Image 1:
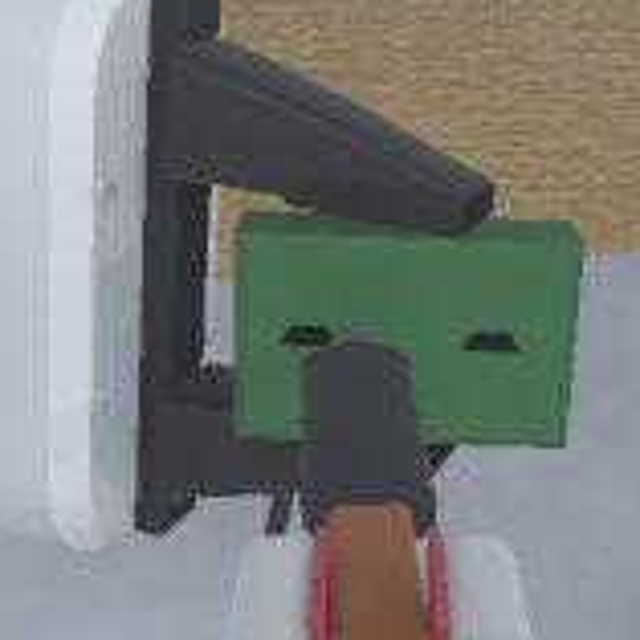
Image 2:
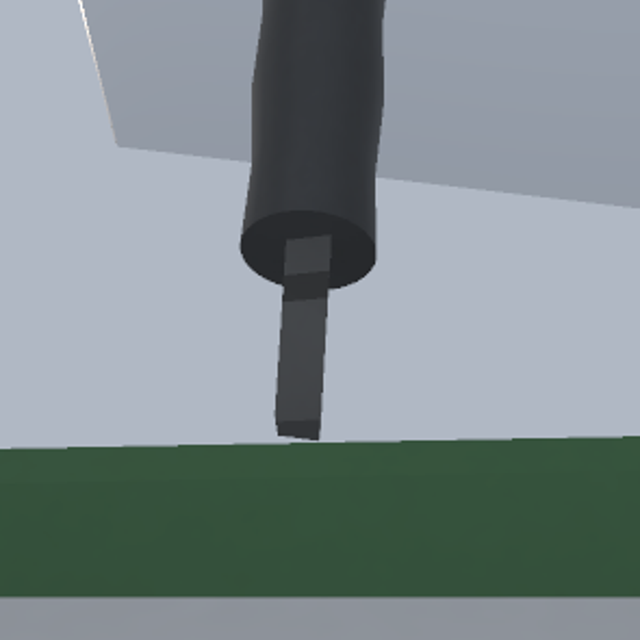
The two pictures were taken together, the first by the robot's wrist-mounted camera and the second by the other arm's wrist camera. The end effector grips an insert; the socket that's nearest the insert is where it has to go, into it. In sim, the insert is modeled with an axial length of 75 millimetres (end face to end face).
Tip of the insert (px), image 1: [353, 340]
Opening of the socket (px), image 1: [309, 336]
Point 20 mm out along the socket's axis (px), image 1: [300, 382]
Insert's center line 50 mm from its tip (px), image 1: [369, 511]
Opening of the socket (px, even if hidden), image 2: [295, 460]
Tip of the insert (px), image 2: [298, 429]
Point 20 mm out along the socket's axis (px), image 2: [294, 73]
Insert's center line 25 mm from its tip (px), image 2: [323, 9]
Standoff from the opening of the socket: 0.0022 m
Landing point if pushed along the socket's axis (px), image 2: [298, 470]
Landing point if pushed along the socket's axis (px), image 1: [353, 336]
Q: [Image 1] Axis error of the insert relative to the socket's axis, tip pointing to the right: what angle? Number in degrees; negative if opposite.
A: -3.7
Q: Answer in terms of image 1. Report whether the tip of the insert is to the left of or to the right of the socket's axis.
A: Right
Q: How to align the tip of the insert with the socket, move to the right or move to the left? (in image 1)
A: Left
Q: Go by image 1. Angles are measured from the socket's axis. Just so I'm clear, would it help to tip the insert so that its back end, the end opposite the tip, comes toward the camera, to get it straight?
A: Yes
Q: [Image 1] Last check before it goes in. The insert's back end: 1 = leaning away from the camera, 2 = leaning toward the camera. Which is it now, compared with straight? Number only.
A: 1
